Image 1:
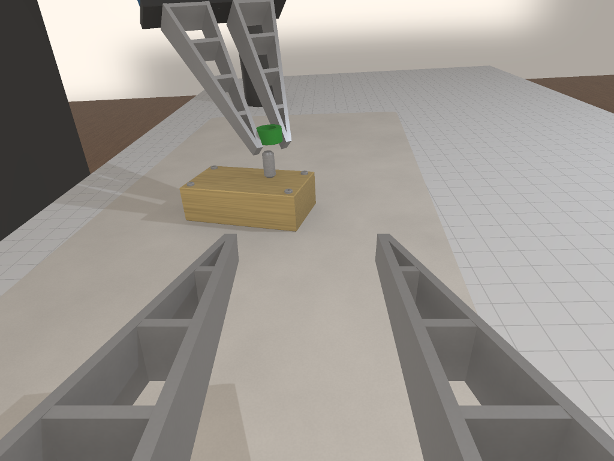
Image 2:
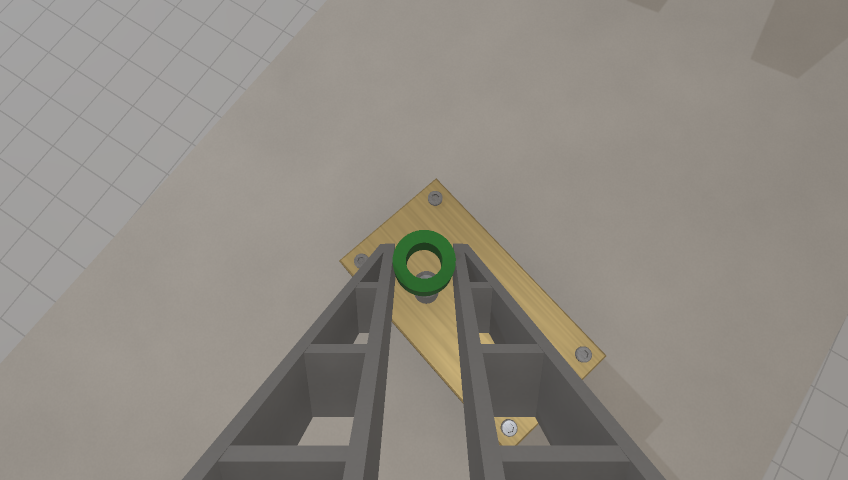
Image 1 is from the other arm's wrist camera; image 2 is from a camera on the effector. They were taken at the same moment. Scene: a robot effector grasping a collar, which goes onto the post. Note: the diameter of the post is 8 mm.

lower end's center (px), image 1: x=270, y=141
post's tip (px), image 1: x=267, y=151
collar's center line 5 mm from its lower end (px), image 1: x=269, y=134
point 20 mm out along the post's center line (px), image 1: x=264, y=121
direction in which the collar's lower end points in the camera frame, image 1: [0.07, 0.88, 0.47]
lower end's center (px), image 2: x=423, y=266
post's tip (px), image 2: x=426, y=283
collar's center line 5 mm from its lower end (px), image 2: x=424, y=263
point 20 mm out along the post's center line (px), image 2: x=426, y=271
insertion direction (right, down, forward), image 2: [0.00, 0.24, 0.97]
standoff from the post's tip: 0.73 cm
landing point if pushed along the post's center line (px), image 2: x=423, y=271
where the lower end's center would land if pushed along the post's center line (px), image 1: x=271, y=152
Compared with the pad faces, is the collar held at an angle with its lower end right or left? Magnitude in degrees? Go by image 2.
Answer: 1 deg left
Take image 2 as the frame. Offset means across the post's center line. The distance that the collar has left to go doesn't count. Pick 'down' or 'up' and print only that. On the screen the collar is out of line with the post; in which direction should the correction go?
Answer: down
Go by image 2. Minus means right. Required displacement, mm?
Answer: -0.8 mm
